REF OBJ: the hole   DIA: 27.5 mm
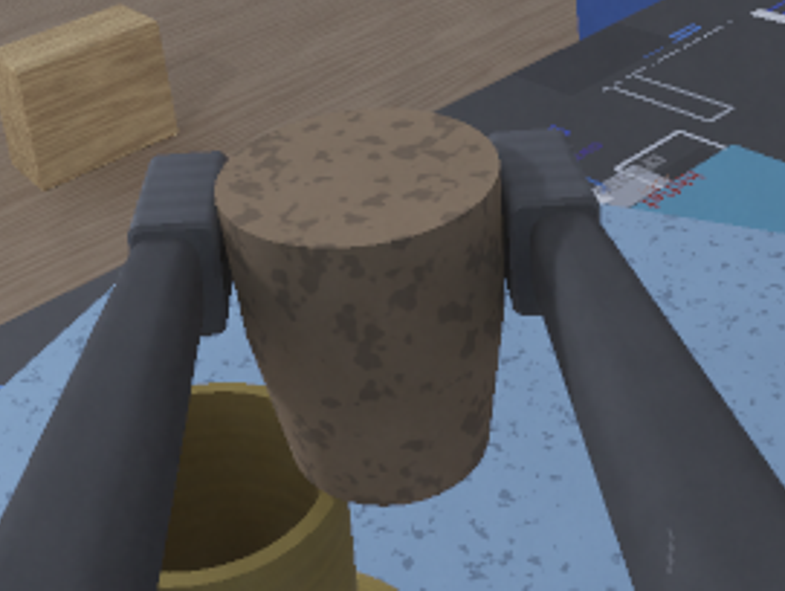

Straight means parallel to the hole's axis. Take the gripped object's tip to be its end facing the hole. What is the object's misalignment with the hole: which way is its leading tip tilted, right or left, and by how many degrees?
Right, 2.1 degrees
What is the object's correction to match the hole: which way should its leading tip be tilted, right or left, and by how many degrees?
Left, 2.1 degrees
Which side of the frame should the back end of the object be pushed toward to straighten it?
Right
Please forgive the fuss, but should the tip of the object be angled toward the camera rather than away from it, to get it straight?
Yes
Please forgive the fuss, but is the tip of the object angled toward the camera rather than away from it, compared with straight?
No
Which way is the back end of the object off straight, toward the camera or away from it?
Toward the camera, by 2.7°.
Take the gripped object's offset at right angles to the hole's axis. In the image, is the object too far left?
No
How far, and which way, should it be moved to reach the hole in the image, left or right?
21 mm left
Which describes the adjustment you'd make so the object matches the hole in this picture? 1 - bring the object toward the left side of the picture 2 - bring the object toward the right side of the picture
1
